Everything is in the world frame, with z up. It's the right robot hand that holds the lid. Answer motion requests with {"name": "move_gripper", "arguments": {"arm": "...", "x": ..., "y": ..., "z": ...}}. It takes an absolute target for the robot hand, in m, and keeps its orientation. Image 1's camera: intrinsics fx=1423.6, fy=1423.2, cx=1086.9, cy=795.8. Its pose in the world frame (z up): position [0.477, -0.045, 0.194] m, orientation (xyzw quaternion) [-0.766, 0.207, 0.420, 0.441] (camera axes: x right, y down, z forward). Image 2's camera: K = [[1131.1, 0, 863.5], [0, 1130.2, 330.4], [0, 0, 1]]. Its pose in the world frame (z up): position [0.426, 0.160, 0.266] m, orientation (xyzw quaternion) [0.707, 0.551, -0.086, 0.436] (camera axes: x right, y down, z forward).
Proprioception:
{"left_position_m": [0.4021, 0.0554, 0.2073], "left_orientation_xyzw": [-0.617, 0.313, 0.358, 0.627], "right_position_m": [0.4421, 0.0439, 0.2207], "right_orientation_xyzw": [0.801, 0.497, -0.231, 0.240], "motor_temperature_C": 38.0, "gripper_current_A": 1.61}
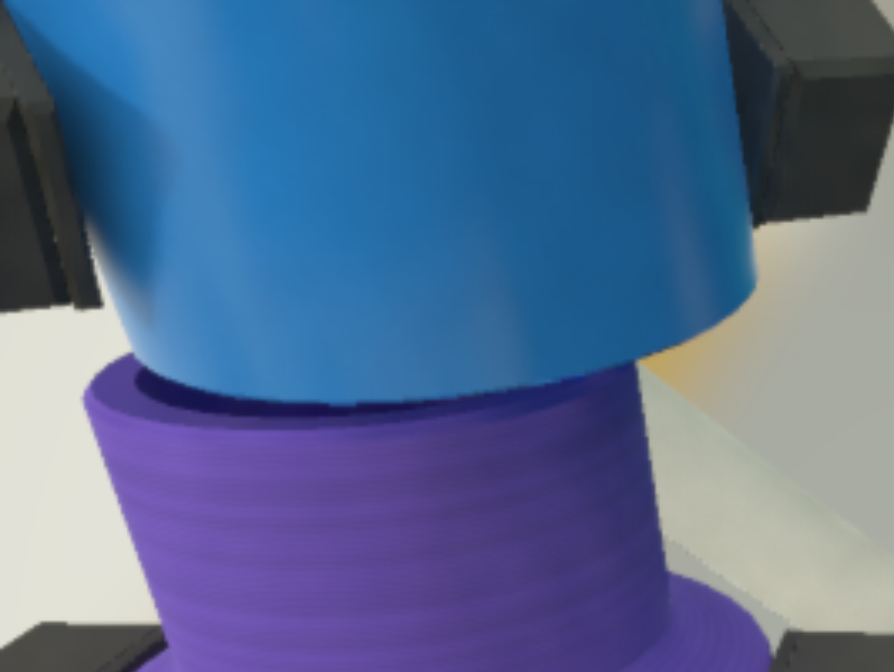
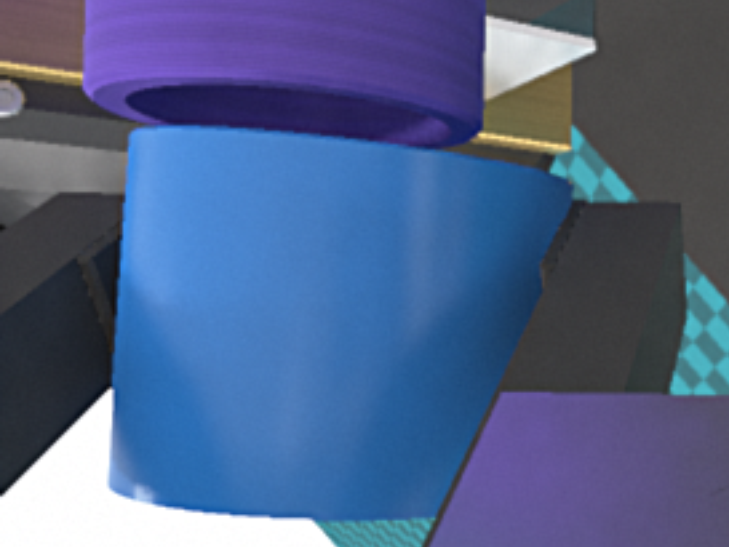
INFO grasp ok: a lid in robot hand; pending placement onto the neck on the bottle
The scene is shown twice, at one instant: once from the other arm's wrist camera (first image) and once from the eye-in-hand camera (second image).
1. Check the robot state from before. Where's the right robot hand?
[0.4421, 0.0439, 0.2207]
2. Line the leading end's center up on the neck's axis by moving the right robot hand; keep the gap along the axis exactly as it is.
{"name": "move_gripper", "arguments": {"arm": "right", "x": 0.4389, "y": 0.0417, "z": 0.2255}}
